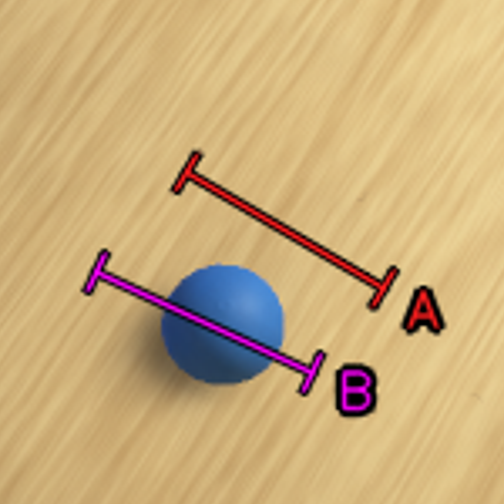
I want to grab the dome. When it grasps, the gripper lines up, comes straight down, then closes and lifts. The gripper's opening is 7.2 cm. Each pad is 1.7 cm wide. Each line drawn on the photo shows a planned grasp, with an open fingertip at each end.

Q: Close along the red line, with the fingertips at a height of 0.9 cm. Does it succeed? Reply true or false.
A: false
